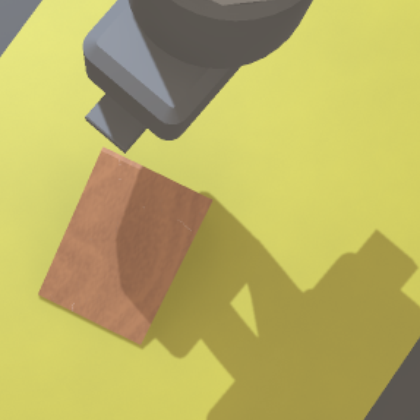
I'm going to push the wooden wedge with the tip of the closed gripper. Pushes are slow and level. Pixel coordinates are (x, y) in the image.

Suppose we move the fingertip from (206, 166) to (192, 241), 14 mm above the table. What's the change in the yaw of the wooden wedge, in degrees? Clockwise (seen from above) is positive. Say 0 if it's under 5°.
31
